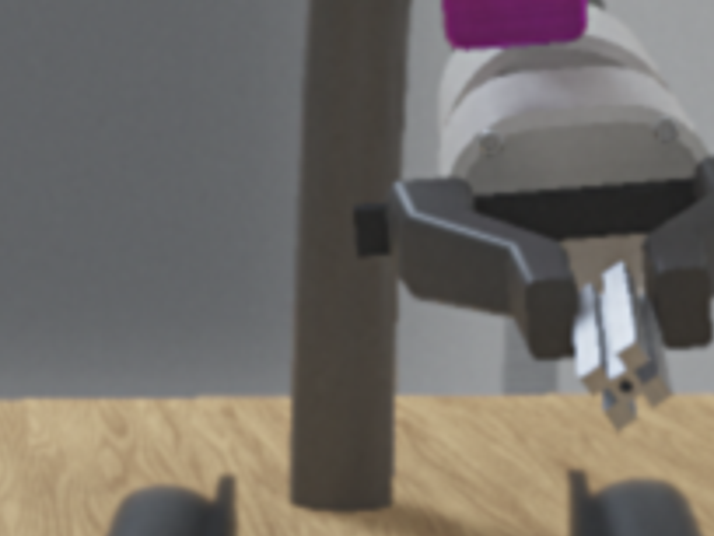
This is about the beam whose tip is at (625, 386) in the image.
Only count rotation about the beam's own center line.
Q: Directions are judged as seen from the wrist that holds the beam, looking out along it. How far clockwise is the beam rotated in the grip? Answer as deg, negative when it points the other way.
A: 30
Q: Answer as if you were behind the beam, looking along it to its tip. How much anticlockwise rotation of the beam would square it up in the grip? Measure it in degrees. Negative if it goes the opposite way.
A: 30
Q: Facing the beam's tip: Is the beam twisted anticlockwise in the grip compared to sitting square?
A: Yes
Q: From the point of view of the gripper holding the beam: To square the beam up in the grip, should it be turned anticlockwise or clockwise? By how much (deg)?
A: Anticlockwise, 30 degrees
